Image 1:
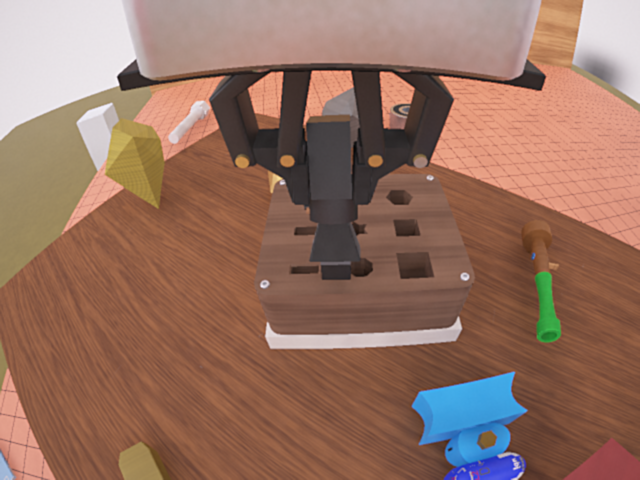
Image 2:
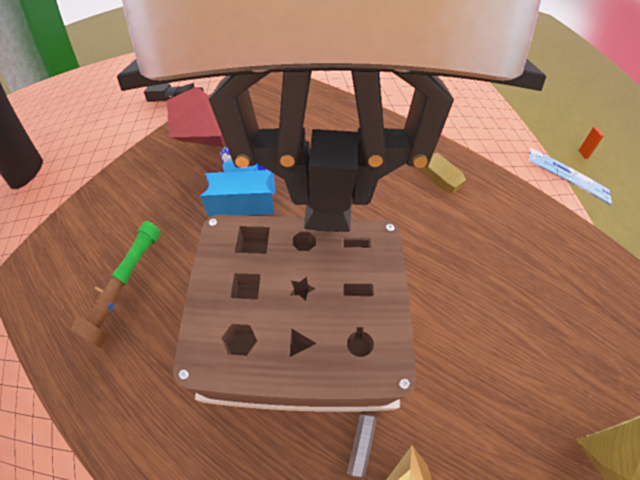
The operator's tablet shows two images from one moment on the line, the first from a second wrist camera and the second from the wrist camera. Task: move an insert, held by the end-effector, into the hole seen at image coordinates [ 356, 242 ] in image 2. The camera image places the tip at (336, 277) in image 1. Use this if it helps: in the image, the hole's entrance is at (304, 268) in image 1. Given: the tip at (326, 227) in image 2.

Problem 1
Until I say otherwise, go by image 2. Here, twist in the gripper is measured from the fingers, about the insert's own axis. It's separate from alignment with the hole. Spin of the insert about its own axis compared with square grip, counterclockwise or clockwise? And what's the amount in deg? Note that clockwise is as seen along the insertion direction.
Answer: 3 degrees clockwise
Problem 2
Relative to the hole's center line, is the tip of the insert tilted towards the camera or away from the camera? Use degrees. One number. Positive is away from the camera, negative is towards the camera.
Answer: 15
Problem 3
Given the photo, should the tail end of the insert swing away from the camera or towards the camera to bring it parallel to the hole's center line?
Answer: away
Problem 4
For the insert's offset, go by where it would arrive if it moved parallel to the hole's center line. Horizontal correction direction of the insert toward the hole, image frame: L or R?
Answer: R
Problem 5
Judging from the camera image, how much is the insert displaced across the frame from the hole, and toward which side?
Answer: 15 mm toward the left
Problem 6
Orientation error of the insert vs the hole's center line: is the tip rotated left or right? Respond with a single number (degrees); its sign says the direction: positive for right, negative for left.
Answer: -2
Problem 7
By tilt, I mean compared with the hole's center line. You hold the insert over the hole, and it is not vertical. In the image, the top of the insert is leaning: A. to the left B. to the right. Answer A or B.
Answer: B
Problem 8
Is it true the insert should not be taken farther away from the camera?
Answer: Yes
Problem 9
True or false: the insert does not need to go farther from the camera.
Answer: True
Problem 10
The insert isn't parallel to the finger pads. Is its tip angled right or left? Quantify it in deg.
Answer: 3 degrees left
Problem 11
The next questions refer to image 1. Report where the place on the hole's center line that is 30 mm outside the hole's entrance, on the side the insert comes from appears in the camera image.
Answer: (296, 220)
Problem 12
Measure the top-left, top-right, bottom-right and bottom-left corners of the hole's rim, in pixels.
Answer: (291, 265), (318, 264), (318, 272), (290, 273)
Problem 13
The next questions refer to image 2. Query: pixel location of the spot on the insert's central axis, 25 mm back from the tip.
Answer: (328, 206)
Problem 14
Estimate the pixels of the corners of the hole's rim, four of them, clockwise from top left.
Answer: (343, 238), (369, 239), (369, 247), (343, 246)
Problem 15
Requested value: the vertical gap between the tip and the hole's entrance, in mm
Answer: 2
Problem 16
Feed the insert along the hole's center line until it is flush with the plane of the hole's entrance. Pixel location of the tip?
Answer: (326, 229)
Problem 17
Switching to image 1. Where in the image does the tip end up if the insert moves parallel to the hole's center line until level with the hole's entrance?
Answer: (336, 280)
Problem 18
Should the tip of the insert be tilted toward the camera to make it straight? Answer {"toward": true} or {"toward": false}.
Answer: {"toward": false}
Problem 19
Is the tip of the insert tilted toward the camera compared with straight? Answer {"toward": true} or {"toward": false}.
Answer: {"toward": true}
